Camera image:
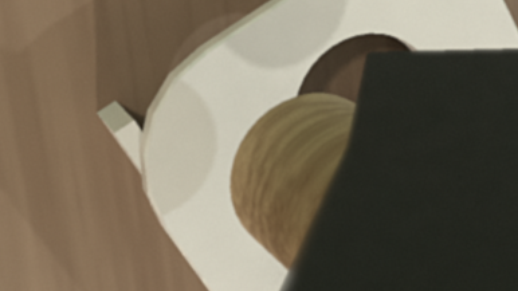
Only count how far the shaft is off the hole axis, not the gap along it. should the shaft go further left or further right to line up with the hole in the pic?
further right

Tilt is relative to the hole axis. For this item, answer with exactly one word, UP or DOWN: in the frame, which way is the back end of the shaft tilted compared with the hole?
DOWN

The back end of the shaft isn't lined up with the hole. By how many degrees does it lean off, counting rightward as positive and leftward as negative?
+3°

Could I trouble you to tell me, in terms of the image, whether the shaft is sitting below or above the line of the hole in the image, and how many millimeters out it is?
Below, 2.5 mm

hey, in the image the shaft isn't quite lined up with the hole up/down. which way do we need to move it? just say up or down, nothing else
up
